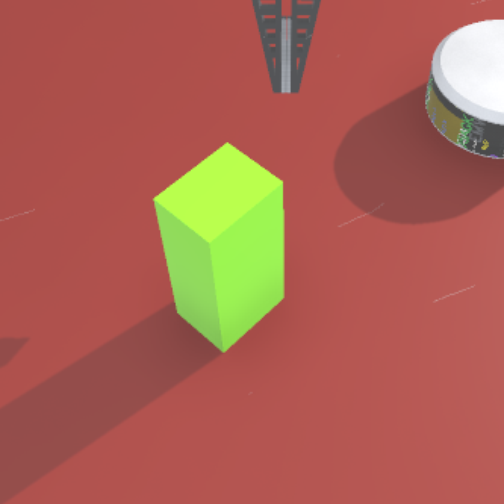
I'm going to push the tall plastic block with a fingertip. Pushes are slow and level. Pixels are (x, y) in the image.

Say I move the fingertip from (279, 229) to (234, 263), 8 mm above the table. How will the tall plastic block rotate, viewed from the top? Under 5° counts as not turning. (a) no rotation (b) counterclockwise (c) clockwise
b
